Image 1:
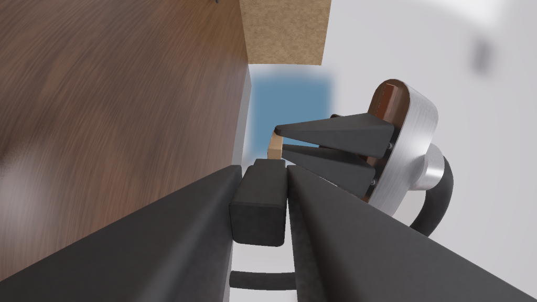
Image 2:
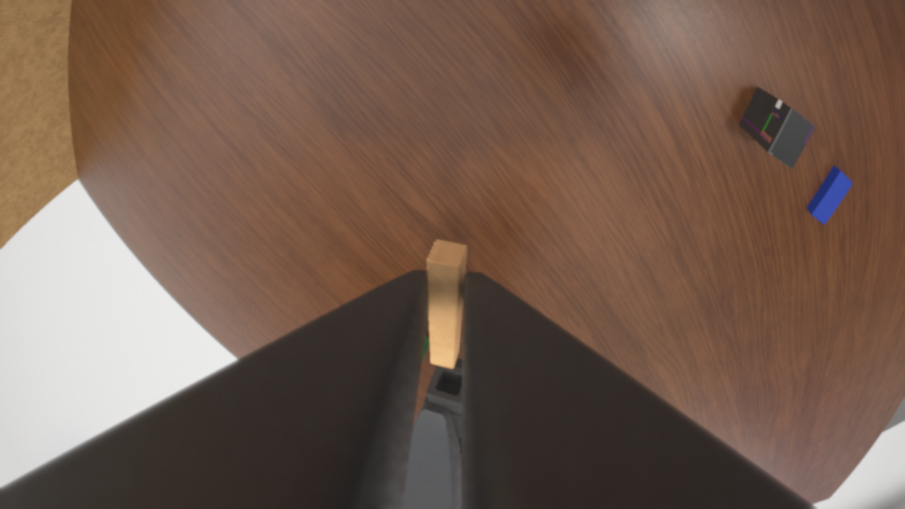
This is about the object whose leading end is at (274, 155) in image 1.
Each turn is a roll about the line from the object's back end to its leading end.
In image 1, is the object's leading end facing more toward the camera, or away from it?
toward
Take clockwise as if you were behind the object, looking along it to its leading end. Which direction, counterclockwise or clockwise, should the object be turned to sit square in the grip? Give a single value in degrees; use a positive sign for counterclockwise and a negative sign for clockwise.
13
